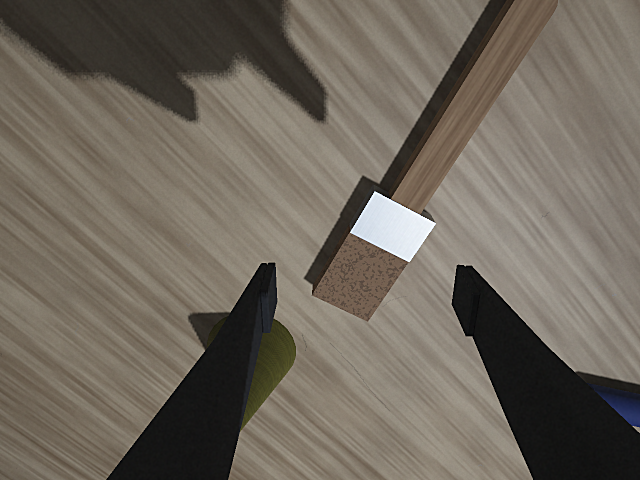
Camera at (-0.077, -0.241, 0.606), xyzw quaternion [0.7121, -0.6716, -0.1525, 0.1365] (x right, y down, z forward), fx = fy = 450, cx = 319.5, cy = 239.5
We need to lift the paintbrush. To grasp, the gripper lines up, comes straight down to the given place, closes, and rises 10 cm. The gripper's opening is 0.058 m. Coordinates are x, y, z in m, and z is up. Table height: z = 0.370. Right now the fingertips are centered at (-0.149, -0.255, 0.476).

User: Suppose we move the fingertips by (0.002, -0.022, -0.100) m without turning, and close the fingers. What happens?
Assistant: It's held firmly, and lifts cleanly.

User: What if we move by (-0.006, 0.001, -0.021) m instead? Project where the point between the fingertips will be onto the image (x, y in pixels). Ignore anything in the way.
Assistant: (357, 269)

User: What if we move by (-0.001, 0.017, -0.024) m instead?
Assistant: (317, 253)

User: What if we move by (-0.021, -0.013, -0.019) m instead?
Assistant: (389, 308)

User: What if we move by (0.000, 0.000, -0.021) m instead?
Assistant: (361, 255)

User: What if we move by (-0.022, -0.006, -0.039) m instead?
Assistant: (367, 285)

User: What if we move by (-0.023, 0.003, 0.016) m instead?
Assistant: (350, 370)
